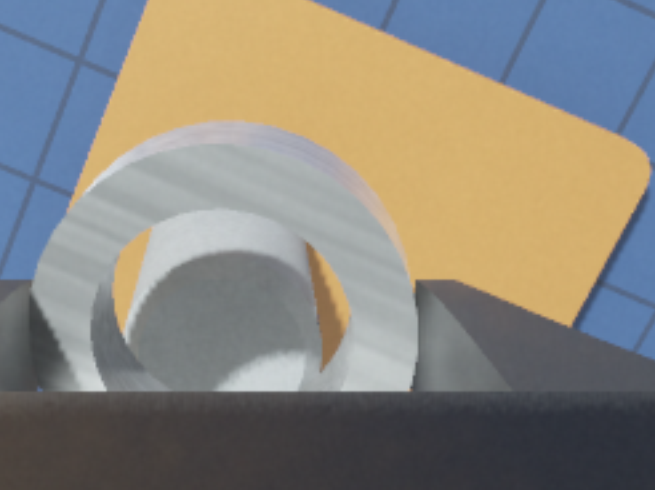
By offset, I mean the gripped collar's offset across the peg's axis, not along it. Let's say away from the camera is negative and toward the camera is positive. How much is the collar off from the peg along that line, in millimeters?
+12.1 mm
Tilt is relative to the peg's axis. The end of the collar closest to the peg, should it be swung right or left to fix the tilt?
It should be swung left.
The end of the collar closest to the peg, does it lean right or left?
It leans right.
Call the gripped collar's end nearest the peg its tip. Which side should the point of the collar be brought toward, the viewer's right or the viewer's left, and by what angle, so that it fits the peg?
The viewer's left, 4°
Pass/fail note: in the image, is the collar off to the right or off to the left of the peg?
Off to the right
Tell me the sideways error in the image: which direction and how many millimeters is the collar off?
Right, 0.7 mm
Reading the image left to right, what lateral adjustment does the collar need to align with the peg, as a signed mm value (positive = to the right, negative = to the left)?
-0.7 mm
